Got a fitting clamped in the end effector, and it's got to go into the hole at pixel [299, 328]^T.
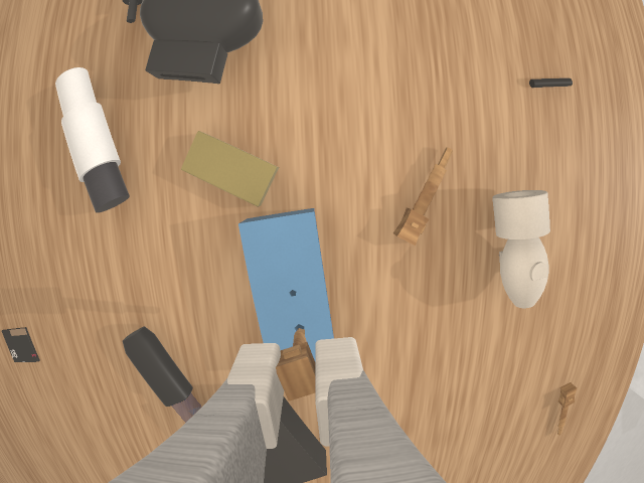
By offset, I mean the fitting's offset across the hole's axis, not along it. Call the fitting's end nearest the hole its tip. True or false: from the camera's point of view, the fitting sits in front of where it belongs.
True
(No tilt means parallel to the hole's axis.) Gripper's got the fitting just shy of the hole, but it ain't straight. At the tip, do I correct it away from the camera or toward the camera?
Toward
